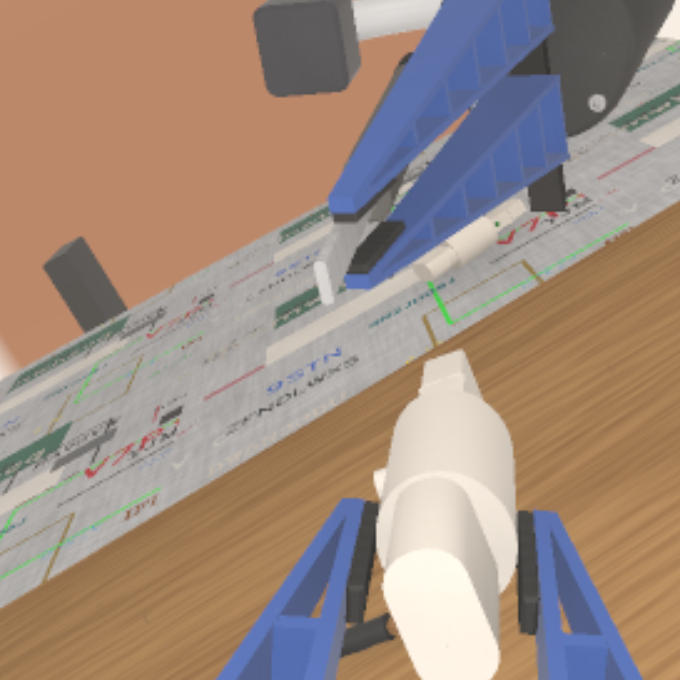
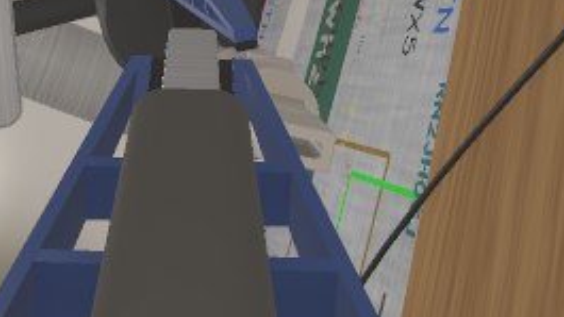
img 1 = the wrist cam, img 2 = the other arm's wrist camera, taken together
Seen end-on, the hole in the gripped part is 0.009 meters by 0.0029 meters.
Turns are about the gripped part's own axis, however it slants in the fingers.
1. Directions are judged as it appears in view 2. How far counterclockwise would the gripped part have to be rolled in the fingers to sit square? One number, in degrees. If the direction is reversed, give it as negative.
24
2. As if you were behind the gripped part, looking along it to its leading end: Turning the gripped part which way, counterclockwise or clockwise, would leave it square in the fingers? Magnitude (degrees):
clockwise, 24 deg
